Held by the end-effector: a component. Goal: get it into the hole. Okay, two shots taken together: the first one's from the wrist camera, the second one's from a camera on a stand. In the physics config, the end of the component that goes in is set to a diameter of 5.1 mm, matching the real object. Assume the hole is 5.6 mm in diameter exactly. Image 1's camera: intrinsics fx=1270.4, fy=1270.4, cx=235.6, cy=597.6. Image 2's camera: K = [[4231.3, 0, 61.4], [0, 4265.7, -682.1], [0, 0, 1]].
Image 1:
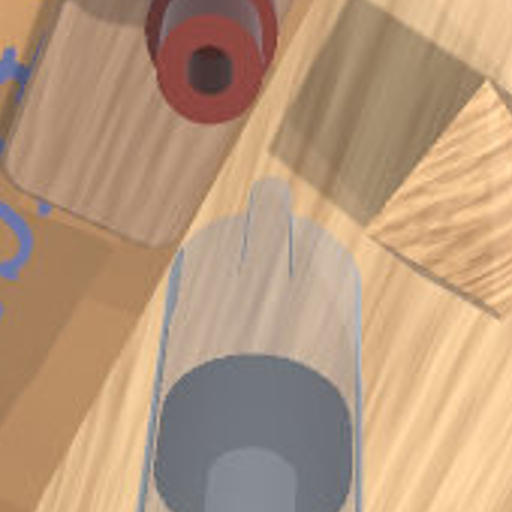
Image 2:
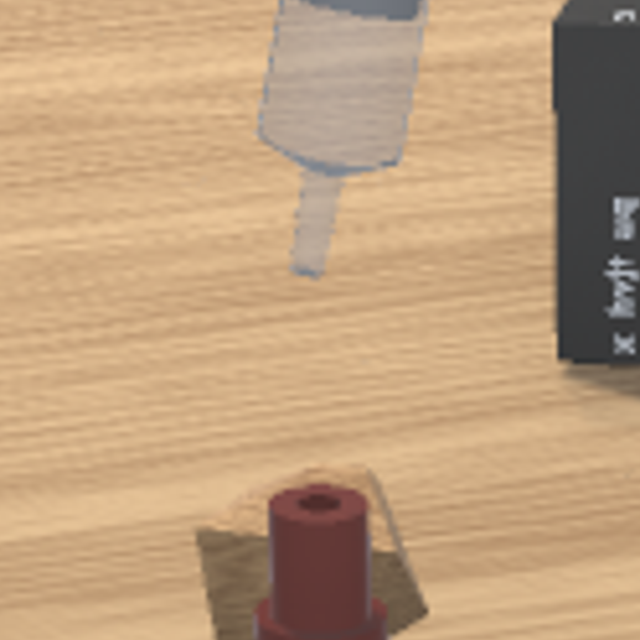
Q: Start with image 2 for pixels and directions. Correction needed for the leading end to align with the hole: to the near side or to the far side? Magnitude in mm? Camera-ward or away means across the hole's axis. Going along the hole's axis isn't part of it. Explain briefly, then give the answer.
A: Image 2: leading end at (306, 272), hole at (319, 503)
Image 1: leading end at (270, 194), hole at (209, 71)
Let g be the gap along the axis, d the offset away from image 2's camera, and s the offset to the right in image 2
s ≈ -1.1 mm
In image 2 it looks 27.1 mm out along the axis: 0.93 g + 0.36 d = 27.1
In image 1 it looks 6.9 mm across the axis (right is positive): 0.84 d - 0.54 s = 6.9
Solving: g = 26.2 mm, d = 7.5 mm
=> near side, 7.5 mm

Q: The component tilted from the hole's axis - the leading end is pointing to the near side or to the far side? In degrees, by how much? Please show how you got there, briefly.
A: If it were straight, the component would be seen about 72° from end-on
It's seen about 77° from end-on
Its tail end leans 77 - 72 = 5° to the far side, so its leading end points to the near side
=> near side, 5°
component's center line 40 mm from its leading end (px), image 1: (251, 483)
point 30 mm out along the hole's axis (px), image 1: (203, 173)
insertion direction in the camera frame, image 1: [0.00, -0.65, 0.76]
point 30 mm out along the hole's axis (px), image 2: (314, 261)
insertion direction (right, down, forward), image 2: [0.02, 1.00, 0.09]
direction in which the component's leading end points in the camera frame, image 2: [-0.17, 0.98, 0.03]
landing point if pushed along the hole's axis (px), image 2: (309, 480)
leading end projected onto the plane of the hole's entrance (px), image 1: (266, 103)

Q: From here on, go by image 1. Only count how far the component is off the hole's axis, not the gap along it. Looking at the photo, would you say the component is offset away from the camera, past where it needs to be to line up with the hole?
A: Yes

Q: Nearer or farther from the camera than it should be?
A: farther
